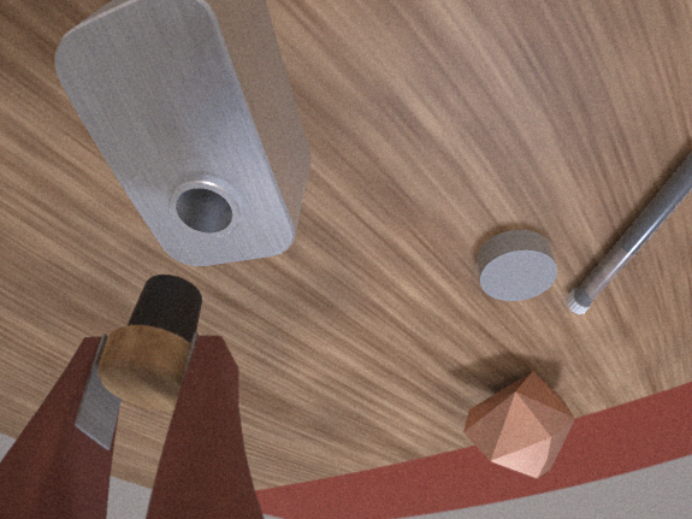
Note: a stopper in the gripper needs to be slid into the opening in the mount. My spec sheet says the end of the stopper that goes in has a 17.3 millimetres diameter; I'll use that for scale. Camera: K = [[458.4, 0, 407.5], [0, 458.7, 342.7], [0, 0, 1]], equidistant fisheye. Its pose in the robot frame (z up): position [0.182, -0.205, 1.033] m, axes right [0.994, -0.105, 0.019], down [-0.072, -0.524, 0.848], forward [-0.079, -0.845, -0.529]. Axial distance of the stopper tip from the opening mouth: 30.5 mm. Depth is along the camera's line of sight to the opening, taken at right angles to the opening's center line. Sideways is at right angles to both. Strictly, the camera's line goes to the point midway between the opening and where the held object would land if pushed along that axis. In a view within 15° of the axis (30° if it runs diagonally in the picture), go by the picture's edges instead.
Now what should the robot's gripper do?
It's lined up and straight, so guide it straight in.

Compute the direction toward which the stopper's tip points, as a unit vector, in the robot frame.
[-0.01, 0.00, -1.00]

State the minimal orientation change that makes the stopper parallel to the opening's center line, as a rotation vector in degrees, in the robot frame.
[0, 0, 0]

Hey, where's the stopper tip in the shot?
[173, 294]

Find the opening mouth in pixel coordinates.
[203, 211]

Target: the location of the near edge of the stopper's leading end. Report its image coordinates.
[179, 276]

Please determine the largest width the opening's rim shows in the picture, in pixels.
58

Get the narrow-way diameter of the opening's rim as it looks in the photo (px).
42

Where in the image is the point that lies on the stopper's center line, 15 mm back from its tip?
[157, 345]

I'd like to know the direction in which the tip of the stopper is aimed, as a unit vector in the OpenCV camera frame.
[-0.02, -0.85, 0.53]

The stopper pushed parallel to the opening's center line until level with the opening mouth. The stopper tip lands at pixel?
[203, 211]

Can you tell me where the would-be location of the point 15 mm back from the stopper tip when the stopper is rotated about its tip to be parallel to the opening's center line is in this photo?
[157, 345]
